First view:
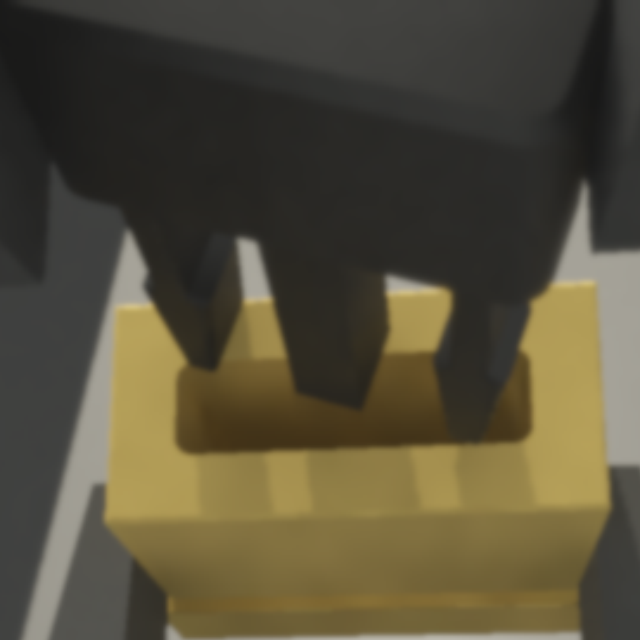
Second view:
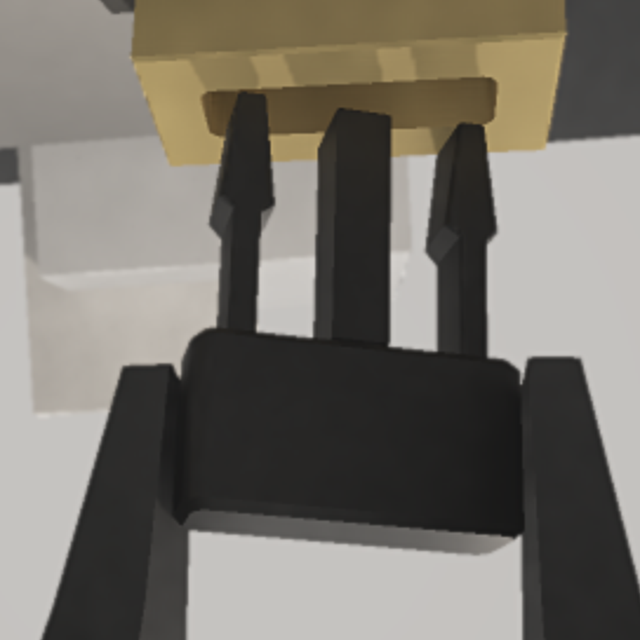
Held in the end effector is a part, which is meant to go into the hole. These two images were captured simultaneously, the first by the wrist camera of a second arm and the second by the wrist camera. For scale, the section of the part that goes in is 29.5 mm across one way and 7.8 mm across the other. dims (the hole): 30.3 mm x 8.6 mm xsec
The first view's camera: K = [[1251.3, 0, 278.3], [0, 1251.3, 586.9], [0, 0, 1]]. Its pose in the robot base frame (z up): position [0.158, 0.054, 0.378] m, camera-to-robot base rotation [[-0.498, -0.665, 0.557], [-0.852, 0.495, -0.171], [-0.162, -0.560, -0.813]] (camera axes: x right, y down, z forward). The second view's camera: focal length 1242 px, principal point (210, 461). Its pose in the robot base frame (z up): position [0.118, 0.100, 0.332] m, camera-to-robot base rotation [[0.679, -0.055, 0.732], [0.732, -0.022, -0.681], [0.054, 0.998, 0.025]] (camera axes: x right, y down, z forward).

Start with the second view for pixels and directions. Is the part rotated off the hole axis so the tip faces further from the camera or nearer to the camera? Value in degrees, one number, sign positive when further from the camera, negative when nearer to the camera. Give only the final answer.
-1
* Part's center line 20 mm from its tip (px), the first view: (323, 239)
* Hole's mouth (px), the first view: (350, 401)
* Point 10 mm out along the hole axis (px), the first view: (341, 351)

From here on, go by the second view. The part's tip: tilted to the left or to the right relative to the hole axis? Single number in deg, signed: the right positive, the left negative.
0

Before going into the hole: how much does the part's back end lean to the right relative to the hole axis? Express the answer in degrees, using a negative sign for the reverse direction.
0

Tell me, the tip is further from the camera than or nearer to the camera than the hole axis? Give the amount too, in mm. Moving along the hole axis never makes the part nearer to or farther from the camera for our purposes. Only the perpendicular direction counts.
3 mm further

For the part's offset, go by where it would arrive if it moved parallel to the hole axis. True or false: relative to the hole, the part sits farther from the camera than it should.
True
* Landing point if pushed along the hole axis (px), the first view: (344, 366)

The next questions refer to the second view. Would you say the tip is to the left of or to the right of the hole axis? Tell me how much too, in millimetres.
1 mm right

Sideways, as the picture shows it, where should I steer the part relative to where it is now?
Further left
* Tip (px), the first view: (343, 364)
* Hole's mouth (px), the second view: (347, 108)
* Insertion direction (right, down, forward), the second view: [0.05, -0.95, 0.31]
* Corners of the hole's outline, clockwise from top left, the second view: (197, 91), (498, 75), (494, 124), (211, 137)
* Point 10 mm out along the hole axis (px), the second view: (346, 192)
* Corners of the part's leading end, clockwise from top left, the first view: (215, 287), (508, 364), (480, 447), (184, 364)
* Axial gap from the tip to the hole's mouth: 0 mm

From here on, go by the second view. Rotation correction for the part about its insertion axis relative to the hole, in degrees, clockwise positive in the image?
-19
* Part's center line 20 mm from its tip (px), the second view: (351, 299)
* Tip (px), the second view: (354, 128)

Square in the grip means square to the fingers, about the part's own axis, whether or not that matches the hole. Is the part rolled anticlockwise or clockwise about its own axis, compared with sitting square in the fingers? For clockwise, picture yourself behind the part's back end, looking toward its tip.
Clockwise
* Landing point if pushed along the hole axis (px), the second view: (354, 125)
